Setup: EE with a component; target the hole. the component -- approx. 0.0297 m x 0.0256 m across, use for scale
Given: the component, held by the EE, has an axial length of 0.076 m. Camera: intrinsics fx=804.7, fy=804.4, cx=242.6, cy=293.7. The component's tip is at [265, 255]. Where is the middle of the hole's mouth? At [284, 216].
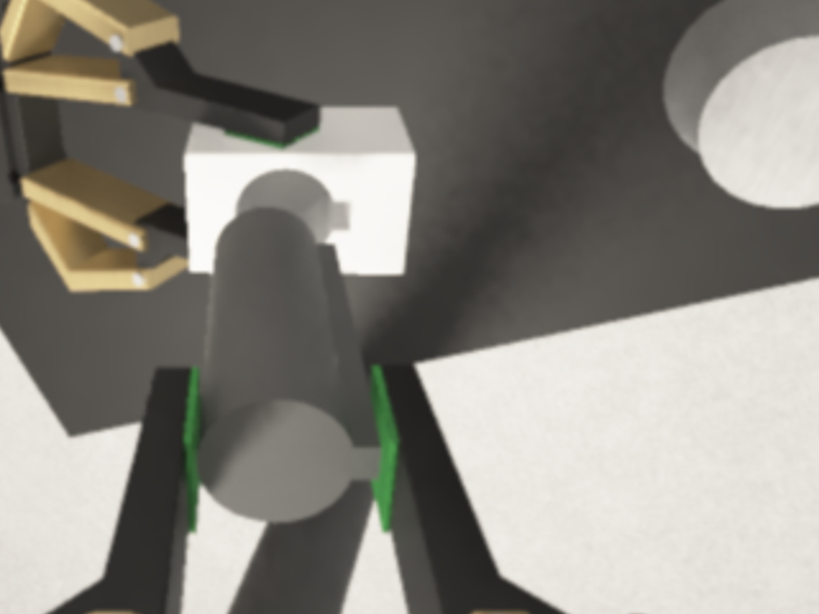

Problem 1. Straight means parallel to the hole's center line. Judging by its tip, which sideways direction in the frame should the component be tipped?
Right

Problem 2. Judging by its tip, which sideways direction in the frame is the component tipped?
Left

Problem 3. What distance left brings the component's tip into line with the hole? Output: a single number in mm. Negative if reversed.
-4.9

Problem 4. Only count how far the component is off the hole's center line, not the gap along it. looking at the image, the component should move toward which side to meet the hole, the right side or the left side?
the right side

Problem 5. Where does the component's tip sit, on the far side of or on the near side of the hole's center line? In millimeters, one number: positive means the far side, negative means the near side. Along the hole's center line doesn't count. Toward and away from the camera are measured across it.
-3.2

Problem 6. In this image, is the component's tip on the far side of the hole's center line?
no

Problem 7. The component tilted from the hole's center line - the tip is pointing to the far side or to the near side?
far side

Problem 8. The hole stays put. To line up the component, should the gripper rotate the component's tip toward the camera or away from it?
Rotate the tip 2° toward the camera.
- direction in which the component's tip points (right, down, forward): [0.00, -0.48, 0.88]
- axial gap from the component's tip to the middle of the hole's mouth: 29.1 mm
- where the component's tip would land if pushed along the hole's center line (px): [267, 205]
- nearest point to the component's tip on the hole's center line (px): [285, 266]
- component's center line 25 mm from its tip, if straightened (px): [264, 309]
